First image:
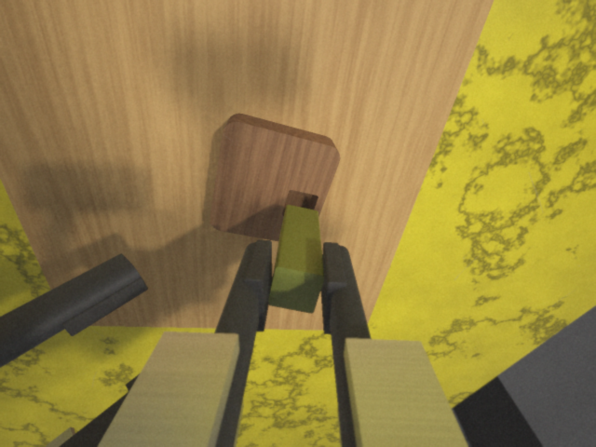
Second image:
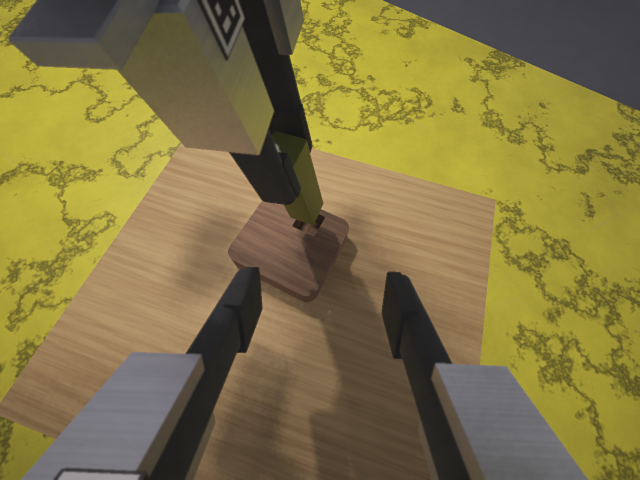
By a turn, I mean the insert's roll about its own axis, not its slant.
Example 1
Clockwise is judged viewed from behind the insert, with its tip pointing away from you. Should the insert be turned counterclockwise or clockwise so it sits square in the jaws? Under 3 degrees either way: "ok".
Counterclockwise
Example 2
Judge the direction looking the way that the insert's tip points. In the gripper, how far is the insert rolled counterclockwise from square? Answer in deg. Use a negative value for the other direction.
-11
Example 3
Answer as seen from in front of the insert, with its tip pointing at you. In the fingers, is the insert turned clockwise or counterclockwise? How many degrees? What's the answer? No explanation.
Counterclockwise, 11 degrees
